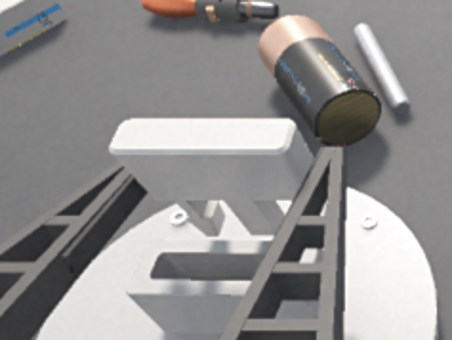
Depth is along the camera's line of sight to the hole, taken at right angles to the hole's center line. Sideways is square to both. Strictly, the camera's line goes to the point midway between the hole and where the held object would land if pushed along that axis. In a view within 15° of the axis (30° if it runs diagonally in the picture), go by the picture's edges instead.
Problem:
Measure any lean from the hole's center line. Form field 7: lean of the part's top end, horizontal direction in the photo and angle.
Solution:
Left, 4°
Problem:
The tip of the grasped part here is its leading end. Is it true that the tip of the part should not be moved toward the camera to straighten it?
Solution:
No
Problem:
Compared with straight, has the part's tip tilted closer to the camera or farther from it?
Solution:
Farther from the camera.
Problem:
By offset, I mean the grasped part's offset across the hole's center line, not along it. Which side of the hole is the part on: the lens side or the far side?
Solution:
the far side
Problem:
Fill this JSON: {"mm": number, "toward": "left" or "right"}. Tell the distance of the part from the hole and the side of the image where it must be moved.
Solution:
{"mm": 15.0, "toward": "left"}
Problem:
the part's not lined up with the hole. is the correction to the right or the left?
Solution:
to the left
